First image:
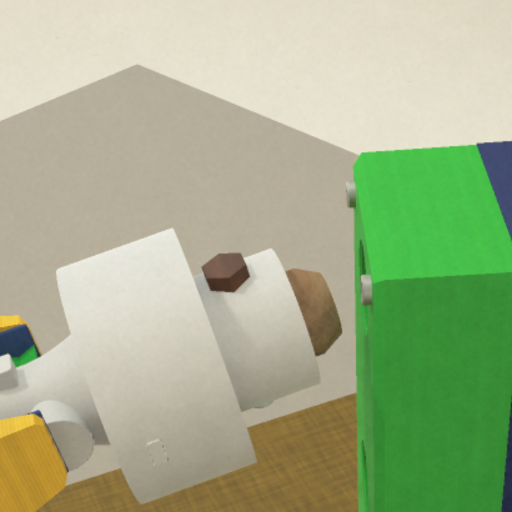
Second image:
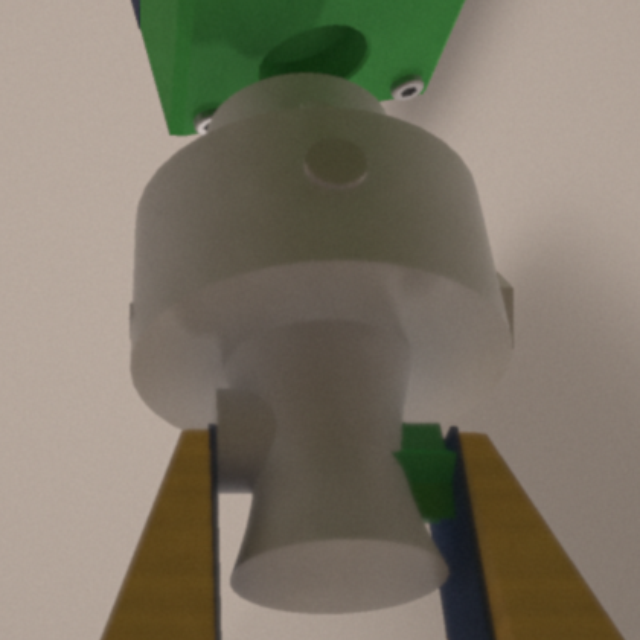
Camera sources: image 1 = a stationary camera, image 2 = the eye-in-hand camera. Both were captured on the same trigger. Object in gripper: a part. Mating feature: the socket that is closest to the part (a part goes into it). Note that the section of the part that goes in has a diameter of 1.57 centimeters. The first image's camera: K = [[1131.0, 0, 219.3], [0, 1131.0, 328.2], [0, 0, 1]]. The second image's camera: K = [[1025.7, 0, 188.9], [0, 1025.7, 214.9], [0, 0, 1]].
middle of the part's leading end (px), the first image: (330, 303)
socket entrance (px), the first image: (363, 287)
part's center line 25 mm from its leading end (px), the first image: (194, 352)
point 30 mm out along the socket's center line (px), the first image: (194, 297)
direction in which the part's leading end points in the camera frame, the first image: [0.94, -0.34, 0.03]
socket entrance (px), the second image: (313, 63)
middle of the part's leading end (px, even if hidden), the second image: (293, 105)
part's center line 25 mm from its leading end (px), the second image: (307, 250)
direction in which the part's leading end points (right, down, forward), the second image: [0.00, -0.78, 0.62]
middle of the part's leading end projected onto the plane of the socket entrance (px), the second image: (281, 70)
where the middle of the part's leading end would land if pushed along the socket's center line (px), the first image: (365, 301)
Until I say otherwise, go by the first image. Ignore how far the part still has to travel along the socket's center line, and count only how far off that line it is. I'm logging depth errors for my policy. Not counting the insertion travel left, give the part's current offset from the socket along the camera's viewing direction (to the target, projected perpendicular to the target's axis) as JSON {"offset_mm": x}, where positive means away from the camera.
{"offset_mm": -4}
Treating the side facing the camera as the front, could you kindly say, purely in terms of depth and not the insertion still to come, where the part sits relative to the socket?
In front of it
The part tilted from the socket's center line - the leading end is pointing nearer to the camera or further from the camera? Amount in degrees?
6 degrees further
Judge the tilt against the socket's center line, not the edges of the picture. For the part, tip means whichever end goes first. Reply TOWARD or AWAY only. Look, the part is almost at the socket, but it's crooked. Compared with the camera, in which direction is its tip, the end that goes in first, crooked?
AWAY
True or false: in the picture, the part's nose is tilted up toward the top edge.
True
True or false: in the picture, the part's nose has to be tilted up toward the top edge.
False
